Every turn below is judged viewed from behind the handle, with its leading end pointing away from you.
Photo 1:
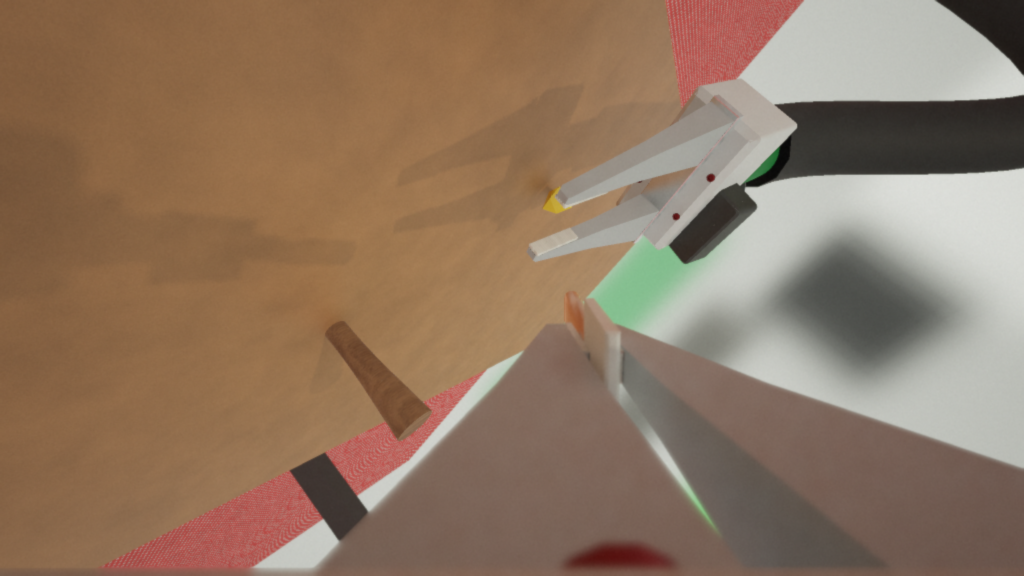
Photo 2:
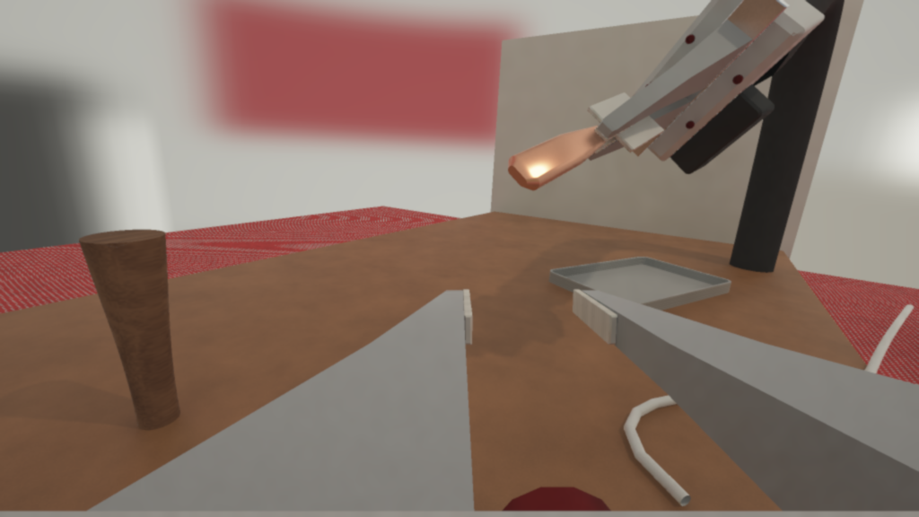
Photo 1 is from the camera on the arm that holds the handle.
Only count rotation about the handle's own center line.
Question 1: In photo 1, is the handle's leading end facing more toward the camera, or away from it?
Away

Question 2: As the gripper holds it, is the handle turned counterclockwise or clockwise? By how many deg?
Counterclockwise, 1 degree
